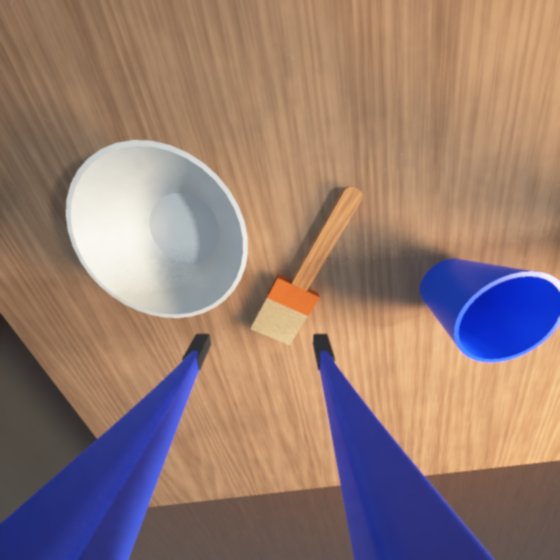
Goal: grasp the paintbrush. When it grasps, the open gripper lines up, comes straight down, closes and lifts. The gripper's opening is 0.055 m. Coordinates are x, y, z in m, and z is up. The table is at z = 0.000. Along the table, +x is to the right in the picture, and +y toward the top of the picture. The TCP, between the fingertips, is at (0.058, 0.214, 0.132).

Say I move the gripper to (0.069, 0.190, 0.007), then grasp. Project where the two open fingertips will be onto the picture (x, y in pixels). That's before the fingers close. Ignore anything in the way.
(255, 286) and (306, 286)

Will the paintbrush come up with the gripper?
No.
